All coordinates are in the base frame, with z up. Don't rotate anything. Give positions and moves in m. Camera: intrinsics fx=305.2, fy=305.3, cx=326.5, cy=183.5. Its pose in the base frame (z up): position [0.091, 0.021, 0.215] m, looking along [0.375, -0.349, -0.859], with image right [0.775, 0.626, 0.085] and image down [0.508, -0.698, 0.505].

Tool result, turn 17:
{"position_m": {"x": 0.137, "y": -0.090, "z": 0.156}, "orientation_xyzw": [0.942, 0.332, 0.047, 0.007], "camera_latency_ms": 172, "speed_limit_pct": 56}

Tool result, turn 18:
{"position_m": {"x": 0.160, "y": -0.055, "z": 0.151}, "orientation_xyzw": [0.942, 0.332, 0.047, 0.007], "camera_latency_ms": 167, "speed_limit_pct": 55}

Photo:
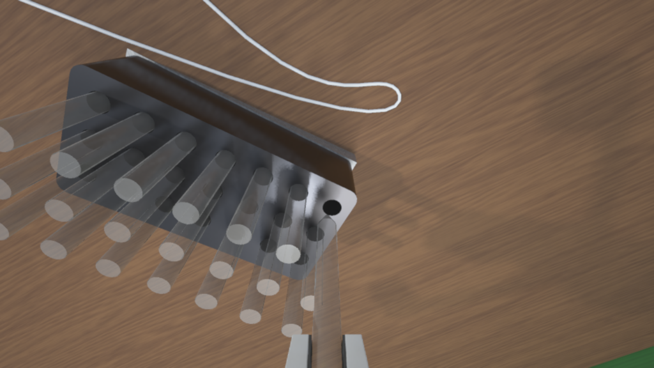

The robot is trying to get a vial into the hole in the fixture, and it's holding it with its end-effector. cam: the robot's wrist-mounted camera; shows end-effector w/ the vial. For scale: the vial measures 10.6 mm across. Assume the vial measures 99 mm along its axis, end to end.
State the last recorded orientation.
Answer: [0.942, 0.332, 0.047, 0.007]
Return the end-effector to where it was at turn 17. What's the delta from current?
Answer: {"x": -0.023, "y": -0.035, "z": 0.005}
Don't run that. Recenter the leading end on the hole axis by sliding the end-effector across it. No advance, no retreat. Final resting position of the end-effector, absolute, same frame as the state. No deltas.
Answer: {"x": 0.162, "y": -0.053, "z": 0.151}
